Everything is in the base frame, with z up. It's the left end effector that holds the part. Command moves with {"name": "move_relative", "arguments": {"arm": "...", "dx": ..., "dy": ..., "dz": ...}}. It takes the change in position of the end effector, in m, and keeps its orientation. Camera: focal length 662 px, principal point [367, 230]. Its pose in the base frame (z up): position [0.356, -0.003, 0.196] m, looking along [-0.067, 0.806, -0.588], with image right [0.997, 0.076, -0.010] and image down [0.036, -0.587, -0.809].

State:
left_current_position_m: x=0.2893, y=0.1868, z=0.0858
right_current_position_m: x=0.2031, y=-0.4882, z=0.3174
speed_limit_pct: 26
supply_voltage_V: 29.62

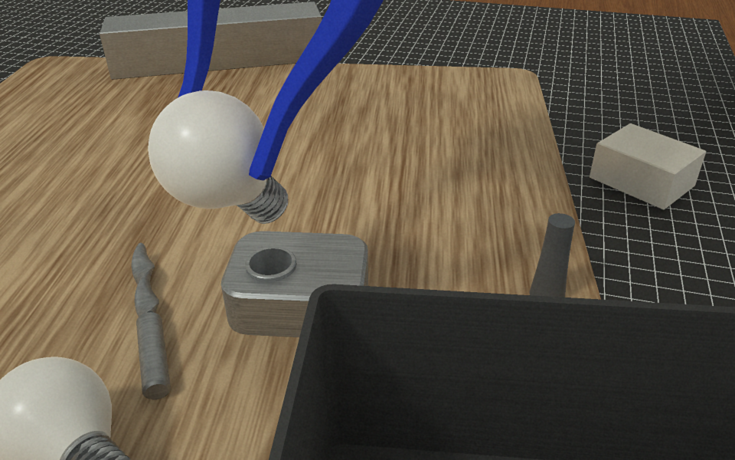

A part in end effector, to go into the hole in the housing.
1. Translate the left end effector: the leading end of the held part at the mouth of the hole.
{"name": "move_relative", "arguments": {"arm": "left", "dx": -0.0039, "dy": 0.0051, "dz": -0.0317}}
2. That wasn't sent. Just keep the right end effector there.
{"name": "move_relative", "arguments": {"arm": "right", "dx": 0.0000, "dy": 0.0000, "dz": 0.0000}}
